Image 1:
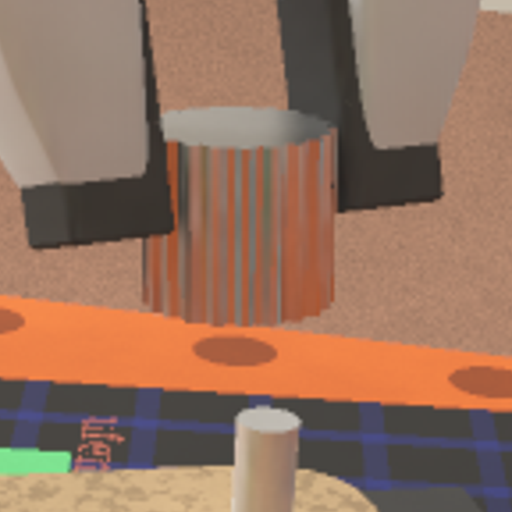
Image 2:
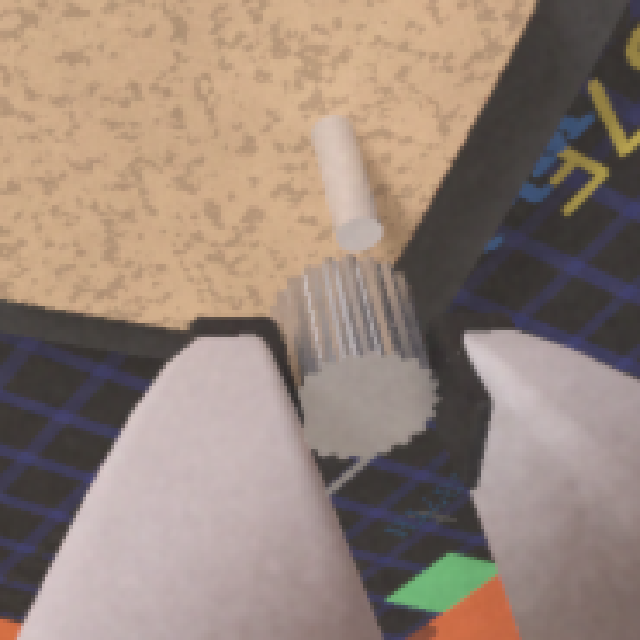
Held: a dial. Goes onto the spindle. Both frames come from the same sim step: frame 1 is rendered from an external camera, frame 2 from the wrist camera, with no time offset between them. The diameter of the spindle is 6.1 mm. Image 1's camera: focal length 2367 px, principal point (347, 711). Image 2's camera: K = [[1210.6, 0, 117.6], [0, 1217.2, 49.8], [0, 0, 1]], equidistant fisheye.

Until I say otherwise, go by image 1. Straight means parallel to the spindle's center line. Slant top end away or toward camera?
toward

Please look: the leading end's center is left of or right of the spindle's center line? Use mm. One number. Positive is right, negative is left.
-3.6

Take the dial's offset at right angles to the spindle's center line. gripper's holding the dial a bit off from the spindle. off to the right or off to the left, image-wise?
to the left

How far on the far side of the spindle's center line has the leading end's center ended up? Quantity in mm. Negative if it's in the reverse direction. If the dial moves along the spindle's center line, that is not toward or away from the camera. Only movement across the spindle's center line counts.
-2.5

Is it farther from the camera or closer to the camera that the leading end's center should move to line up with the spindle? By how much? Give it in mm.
Farther, 2.5 mm

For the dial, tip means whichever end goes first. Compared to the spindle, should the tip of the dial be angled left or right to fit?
Left.

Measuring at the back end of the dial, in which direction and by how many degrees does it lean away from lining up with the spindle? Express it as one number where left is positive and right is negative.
+3°

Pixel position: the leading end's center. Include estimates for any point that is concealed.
(237, 299)

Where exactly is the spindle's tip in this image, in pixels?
(268, 419)

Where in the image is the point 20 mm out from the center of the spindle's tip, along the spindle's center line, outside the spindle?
(282, 217)

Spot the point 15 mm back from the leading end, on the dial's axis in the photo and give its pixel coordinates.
(238, 136)

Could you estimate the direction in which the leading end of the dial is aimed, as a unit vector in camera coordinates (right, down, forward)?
[-0.02, 0.90, 0.44]

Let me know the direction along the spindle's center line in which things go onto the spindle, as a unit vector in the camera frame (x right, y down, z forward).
[-0.08, 0.87, 0.49]

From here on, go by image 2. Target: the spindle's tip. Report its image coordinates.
(359, 234)

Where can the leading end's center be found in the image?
(341, 310)

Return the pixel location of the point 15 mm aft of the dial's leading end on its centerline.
(361, 401)

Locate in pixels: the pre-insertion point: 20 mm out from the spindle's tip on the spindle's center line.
(388, 352)

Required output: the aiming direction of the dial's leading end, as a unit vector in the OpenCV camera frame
[-0.01, -0.51, 0.86]

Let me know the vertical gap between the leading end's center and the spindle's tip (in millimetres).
12.7 mm

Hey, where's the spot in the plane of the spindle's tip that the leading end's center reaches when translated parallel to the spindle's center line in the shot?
(325, 237)

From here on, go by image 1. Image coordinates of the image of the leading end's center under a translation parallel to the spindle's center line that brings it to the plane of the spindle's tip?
(230, 427)
